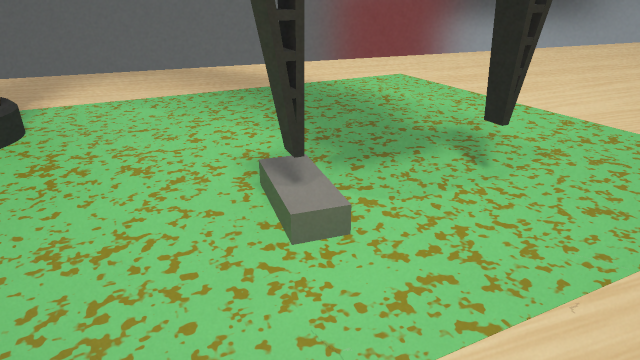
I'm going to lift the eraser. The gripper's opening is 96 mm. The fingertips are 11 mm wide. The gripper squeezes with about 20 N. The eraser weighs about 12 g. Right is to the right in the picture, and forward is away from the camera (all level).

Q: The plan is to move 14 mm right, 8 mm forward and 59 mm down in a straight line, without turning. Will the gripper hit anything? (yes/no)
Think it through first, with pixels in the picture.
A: Path of the gripper's tip: [405, 135] to [420, 245]
Height above the table: 25 mm to -35 mm
After 13 mm, a finger hits the eraser at [293, 177].
Answer: yes
